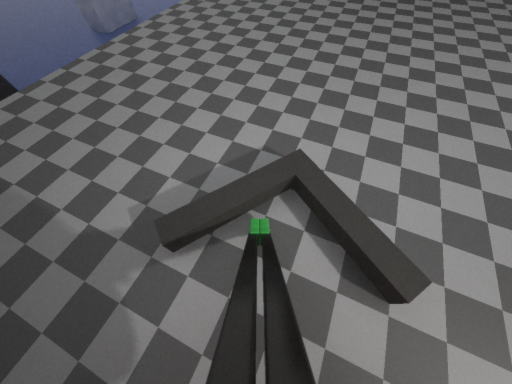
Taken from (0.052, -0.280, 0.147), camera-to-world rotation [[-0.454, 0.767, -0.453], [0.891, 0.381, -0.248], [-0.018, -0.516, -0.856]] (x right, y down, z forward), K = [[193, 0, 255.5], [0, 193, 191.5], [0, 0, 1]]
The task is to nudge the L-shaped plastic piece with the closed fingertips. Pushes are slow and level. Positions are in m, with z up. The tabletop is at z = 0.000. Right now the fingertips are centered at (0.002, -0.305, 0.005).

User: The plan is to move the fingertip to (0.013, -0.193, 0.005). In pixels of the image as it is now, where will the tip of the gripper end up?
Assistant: (417, 318)

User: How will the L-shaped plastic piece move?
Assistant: It slides along with almost no turn.

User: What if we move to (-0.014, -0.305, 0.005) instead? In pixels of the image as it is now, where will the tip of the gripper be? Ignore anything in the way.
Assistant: (268, 207)

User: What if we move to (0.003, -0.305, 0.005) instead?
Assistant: (258, 225)
